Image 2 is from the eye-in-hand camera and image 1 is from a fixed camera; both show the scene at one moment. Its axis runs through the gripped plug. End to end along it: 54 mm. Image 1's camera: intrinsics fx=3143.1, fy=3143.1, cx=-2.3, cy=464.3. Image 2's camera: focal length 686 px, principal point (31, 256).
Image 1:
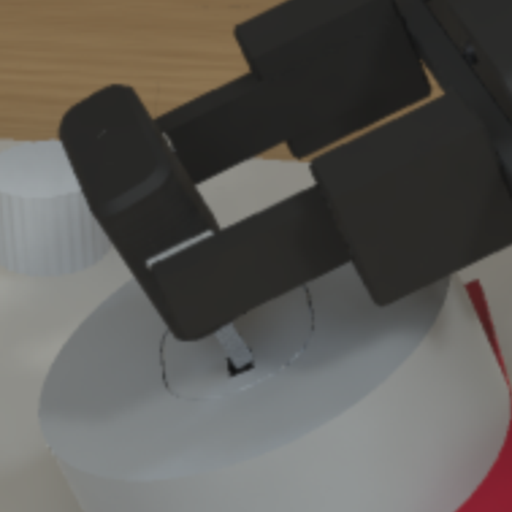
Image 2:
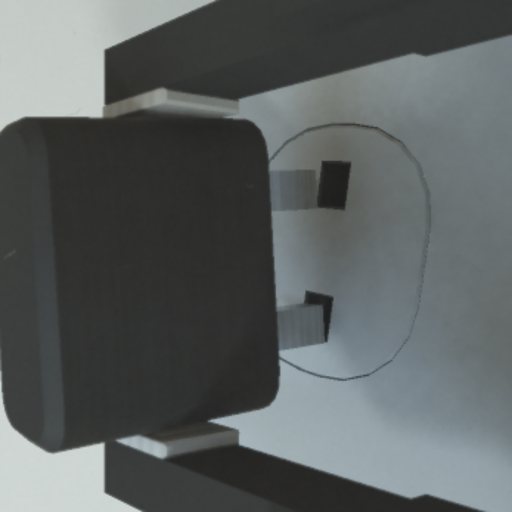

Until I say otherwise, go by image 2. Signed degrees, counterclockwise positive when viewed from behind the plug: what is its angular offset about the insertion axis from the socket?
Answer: +8
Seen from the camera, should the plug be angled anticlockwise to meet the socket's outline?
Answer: No
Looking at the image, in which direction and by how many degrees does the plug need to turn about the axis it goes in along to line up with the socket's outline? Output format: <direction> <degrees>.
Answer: clockwise 8
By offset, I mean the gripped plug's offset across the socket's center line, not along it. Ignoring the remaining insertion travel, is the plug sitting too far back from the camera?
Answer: Yes.
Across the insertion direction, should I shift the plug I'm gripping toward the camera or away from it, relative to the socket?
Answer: I should shift it toward the camera.
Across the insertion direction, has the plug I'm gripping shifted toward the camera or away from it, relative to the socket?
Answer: It has shifted away from the camera.
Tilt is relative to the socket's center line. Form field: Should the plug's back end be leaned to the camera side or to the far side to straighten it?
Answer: The back end should be leaned 6° to the camera side.
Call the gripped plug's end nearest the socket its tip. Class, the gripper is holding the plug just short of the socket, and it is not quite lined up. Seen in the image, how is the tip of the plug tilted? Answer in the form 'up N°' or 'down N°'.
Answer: up 4°
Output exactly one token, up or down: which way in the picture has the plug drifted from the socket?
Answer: down
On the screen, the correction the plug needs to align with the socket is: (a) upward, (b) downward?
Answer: (a) upward
